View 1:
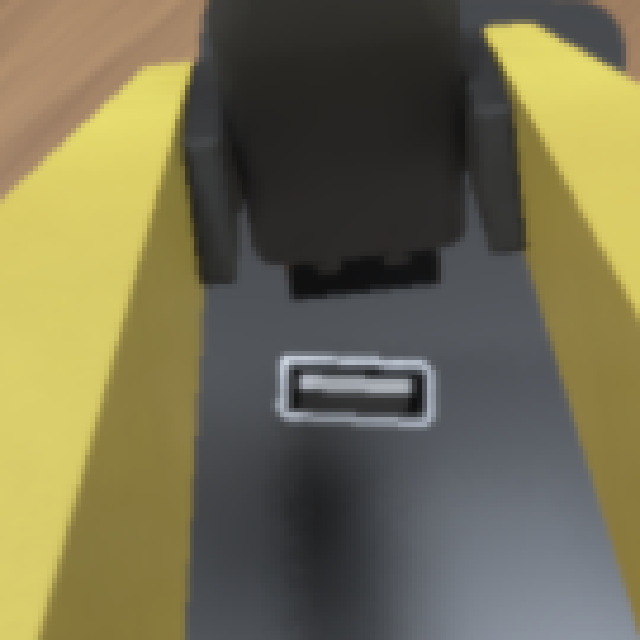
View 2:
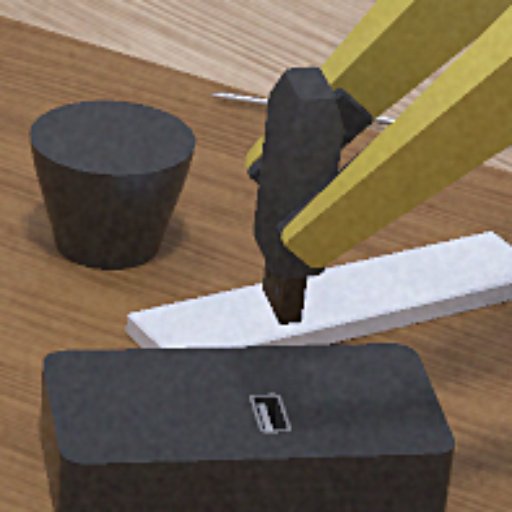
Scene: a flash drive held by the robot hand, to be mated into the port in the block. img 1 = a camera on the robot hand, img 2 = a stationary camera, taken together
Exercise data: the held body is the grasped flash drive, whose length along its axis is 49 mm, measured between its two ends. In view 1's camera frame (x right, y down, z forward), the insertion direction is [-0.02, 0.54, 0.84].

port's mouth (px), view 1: [356, 390]
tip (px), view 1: [363, 268]
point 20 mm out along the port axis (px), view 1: [371, 295]
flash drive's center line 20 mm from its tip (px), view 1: [349, 148]
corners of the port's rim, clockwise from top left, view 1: [287, 361], [425, 368], [425, 420], [285, 412]
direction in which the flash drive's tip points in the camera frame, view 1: [0.10, 0.54, 0.84]
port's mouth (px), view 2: [270, 413]
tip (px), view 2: [281, 305]
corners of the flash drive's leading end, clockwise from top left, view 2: [261, 288], [283, 286], [302, 323], [279, 325]
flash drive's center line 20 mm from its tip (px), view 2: [292, 218]
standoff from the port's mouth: 24.7 mm
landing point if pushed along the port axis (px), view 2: [270, 416]
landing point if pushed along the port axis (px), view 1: [344, 389]

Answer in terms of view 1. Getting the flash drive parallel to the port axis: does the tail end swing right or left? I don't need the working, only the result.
right

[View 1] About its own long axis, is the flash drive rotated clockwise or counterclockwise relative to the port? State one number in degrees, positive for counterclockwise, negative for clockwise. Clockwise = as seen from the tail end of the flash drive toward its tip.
7.1

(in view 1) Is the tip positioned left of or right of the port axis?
left

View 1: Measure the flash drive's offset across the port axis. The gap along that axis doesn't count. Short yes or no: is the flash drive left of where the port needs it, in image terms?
Yes

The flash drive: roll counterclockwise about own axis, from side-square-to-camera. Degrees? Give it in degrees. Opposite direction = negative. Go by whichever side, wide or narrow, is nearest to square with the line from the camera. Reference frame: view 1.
0.0
